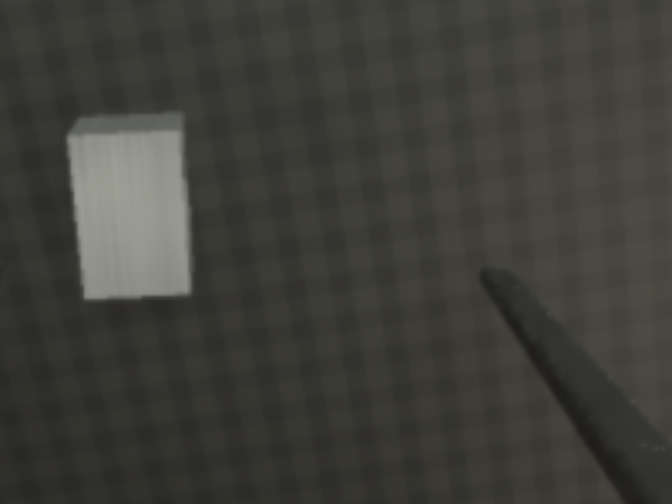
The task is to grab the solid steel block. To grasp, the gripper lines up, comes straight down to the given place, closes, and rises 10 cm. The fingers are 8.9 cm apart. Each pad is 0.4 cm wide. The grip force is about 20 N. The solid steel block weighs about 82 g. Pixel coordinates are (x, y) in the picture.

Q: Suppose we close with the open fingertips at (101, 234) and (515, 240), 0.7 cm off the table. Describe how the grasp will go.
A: A finger hits the solid steel block on the way in.
